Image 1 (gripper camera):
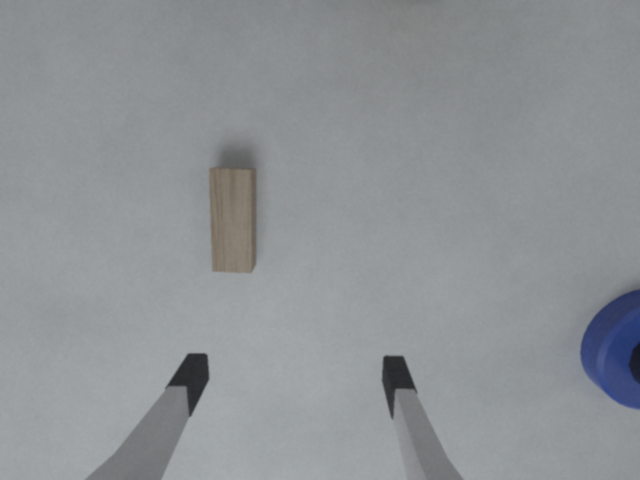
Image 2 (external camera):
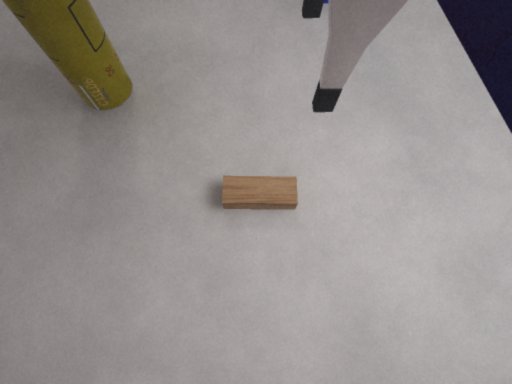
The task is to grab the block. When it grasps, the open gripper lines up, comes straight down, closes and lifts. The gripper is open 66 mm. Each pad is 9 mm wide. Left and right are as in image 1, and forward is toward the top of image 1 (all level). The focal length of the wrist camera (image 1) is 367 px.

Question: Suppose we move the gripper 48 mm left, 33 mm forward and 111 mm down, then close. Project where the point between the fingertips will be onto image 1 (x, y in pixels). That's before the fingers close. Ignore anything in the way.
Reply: (233, 223)

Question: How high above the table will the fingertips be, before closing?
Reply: 14 mm

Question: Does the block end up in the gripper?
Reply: Yes
